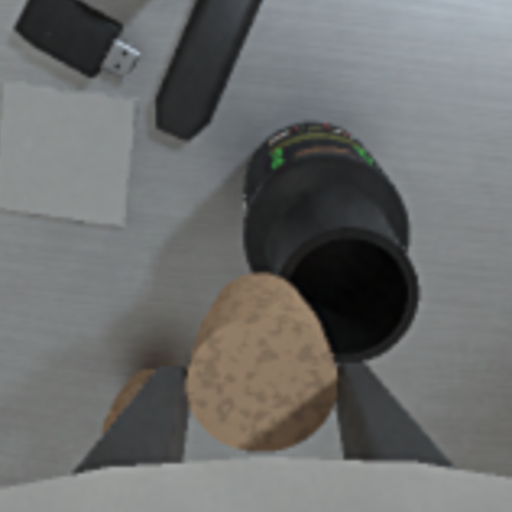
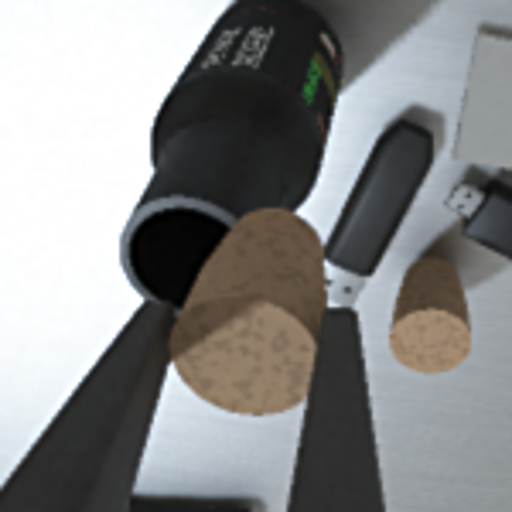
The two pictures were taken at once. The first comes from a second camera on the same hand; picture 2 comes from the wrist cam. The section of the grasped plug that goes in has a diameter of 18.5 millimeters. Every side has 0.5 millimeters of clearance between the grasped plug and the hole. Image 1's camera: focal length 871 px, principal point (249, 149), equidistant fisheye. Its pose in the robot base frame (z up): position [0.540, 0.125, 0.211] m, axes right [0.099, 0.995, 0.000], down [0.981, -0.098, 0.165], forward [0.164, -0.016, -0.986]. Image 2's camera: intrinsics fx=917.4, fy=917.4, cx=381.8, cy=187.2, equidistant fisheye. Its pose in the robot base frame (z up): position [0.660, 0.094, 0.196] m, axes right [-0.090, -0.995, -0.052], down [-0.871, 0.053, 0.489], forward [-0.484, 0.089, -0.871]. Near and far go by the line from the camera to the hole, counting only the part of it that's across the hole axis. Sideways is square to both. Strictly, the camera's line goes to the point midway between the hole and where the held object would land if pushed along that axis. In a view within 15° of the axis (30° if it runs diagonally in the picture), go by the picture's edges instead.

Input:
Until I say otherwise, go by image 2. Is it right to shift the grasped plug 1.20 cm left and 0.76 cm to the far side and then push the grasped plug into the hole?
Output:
Yes. It's already straight, so go ahead.
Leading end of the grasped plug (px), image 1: (258, 317)
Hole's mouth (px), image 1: (347, 297)
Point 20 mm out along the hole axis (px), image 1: (363, 346)
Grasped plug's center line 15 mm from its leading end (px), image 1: (260, 354)
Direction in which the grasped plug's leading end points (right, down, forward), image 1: [-0.01, -0.17, 0.99]
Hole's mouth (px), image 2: (188, 261)
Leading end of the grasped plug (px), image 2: (276, 250)
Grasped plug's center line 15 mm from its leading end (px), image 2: (258, 309)
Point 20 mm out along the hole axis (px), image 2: (155, 343)
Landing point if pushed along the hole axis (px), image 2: (276, 249)
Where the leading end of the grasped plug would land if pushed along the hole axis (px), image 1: (258, 316)
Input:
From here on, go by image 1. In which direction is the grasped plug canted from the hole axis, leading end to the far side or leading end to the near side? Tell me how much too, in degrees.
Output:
1° to the near side
